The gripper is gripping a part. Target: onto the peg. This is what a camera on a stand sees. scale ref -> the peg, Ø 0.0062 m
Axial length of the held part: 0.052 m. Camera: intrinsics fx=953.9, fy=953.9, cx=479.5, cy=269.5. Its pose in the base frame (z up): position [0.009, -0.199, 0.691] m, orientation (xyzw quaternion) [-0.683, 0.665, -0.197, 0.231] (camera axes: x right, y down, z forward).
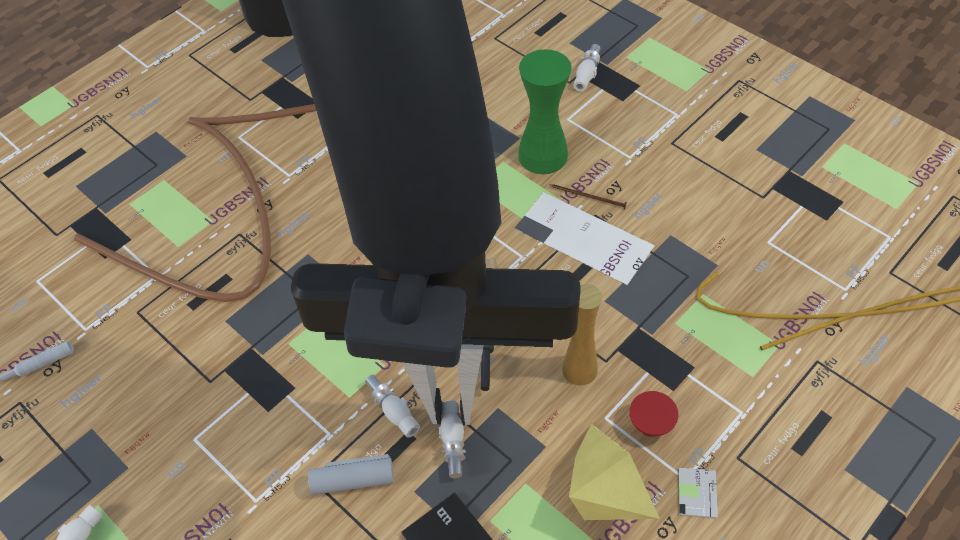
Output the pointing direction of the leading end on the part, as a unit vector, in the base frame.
[0.99, 0.13, 0.02]
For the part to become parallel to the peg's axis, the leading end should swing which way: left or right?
Right
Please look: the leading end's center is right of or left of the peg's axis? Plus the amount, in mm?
24 mm left
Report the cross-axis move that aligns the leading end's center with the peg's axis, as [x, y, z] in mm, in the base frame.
[0.5, -24.0, 0.3]
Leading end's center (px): (449, 404)
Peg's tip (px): (485, 389)
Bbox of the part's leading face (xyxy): [441, 400, 458, 407]
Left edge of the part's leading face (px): (441, 404)
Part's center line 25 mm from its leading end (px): (452, 437)
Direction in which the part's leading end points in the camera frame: [-0.09, -0.82, 0.56]
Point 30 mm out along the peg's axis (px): (484, 429)
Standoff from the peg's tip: 11 mm
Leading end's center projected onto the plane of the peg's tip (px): (450, 389)
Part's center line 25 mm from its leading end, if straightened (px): (448, 437)
